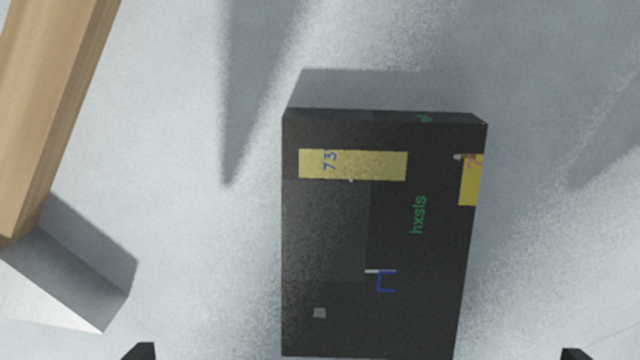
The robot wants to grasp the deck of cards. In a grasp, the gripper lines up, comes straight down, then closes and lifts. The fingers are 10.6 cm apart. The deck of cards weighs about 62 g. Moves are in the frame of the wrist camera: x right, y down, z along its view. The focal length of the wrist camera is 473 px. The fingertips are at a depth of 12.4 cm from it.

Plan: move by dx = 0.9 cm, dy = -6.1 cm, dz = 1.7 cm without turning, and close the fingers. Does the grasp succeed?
Yes
